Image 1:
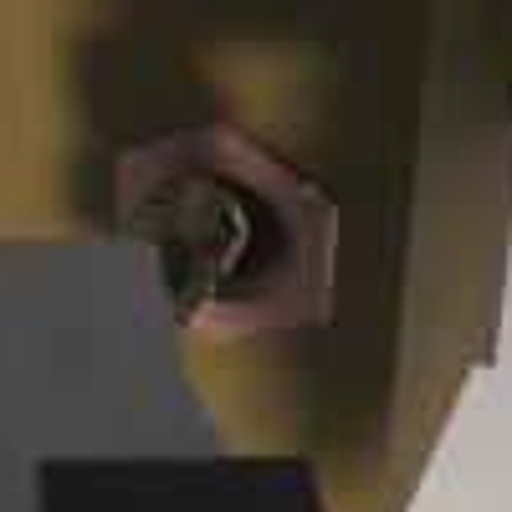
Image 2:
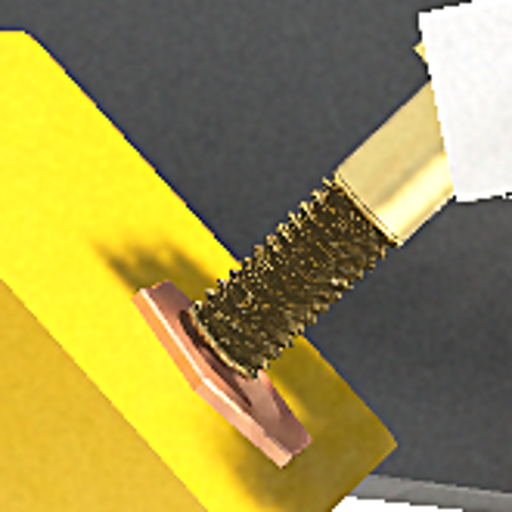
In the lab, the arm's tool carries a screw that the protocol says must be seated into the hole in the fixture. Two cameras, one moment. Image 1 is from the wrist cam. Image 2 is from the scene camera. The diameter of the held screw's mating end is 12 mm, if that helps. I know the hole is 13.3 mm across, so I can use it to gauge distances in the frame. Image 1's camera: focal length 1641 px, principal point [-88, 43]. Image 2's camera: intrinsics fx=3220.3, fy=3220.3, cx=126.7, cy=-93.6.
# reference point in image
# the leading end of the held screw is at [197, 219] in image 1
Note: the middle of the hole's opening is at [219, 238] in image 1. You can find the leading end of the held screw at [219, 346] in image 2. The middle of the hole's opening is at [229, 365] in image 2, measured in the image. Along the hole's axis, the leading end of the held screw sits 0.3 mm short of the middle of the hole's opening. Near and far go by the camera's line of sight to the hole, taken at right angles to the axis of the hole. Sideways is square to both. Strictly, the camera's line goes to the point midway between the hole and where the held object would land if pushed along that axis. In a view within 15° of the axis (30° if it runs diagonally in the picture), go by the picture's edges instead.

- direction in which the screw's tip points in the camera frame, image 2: [-0.72, 0.69, 0.10]
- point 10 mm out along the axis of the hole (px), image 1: [184, 283]
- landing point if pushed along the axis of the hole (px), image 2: [217, 347]
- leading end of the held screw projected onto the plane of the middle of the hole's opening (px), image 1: [198, 217]
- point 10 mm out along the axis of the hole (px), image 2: [290, 308]
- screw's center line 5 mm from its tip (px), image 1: [180, 240]
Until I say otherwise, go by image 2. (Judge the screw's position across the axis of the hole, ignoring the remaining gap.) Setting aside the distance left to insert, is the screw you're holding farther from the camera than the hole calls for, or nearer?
Farther
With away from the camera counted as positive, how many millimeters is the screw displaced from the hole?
2 mm
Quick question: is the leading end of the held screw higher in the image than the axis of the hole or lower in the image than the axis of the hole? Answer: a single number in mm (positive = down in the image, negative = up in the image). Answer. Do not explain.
-2
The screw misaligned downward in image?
No
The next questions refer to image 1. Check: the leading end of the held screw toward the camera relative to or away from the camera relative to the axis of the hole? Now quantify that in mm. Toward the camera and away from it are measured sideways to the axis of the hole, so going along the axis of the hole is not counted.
toward, 1 mm
